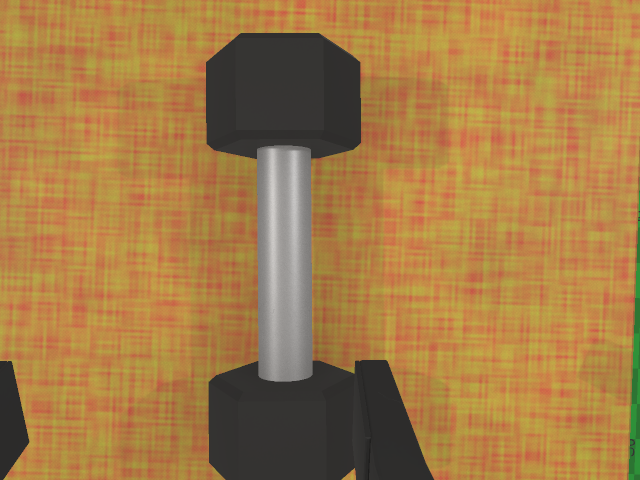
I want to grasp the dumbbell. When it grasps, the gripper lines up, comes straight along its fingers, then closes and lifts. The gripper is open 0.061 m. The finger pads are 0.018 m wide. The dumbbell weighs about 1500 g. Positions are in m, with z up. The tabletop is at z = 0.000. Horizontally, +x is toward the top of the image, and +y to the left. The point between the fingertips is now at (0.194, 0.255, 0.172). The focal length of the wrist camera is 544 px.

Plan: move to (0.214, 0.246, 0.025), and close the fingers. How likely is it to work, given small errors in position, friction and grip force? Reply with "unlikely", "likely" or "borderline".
borderline
